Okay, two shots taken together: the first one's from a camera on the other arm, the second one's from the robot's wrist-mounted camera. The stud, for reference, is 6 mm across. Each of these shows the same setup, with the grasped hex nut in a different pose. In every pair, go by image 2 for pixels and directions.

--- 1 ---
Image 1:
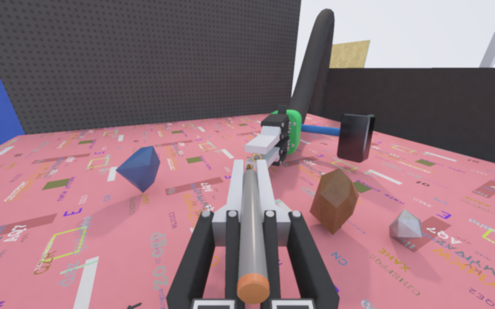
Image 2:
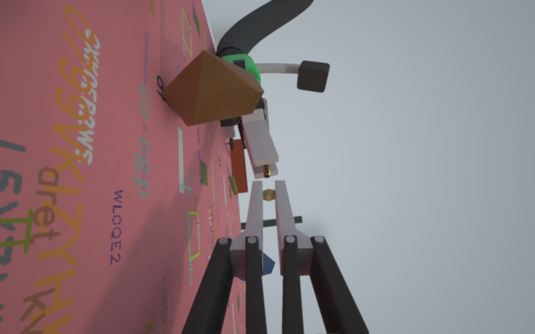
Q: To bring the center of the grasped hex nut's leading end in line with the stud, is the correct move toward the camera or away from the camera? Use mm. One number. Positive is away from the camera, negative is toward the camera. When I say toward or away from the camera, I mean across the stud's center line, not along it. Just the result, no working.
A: 7.5
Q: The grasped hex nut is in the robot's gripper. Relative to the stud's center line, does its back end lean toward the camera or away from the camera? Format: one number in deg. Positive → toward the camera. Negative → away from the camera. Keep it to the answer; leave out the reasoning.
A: 0
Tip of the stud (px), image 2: (266, 176)

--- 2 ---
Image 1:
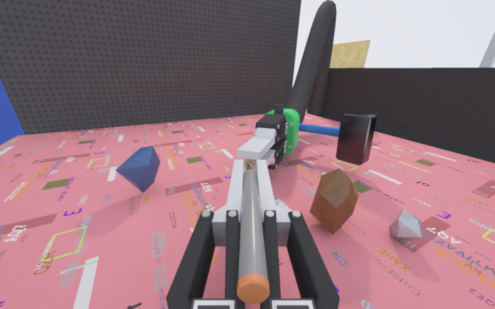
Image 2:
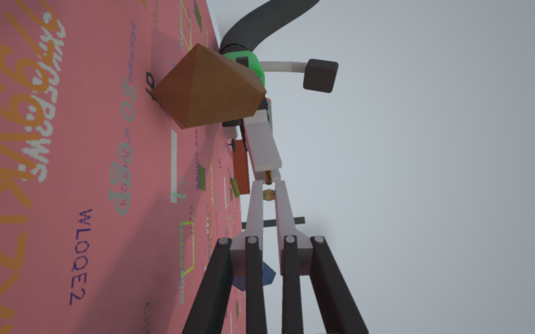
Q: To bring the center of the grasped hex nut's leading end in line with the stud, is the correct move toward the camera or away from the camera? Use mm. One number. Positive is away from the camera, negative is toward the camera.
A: -0.2
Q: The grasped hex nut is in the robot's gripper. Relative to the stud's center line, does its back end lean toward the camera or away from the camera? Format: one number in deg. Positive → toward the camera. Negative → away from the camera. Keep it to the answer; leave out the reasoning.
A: 0
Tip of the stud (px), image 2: (268, 183)
